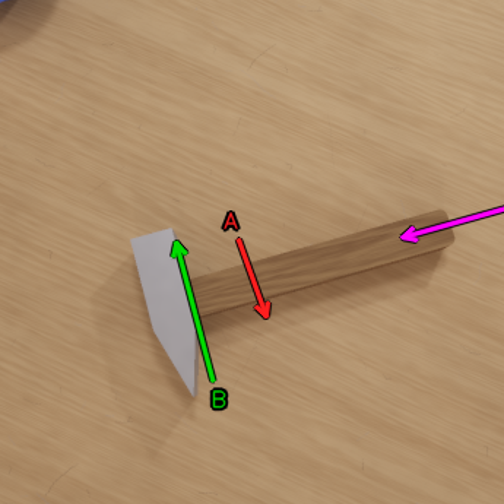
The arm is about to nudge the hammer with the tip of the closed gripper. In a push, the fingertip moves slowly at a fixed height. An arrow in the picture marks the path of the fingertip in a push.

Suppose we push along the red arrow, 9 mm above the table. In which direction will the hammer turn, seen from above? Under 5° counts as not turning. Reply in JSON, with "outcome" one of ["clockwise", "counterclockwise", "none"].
{"outcome": "clockwise"}
